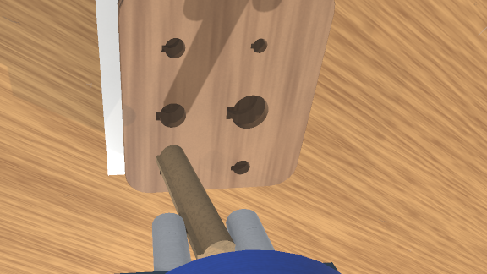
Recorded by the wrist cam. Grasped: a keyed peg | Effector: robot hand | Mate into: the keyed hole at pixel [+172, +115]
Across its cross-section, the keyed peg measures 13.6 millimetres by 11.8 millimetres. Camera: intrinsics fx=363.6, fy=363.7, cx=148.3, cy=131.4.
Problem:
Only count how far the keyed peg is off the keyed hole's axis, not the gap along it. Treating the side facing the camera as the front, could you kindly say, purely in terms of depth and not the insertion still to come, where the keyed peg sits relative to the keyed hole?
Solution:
Behind it
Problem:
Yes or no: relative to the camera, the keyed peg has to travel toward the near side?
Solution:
Yes
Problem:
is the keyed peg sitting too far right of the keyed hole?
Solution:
no
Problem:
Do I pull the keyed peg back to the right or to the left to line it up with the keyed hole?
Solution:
right
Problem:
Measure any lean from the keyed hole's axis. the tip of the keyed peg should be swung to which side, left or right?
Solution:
right
